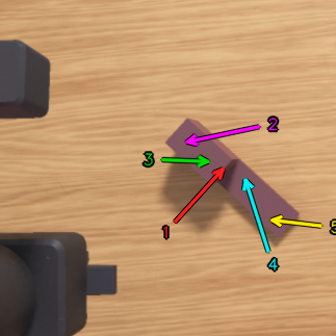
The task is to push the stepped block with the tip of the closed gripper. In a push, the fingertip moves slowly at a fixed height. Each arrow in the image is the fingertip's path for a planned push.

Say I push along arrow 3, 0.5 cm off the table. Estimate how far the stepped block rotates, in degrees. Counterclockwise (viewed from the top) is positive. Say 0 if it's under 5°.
-21
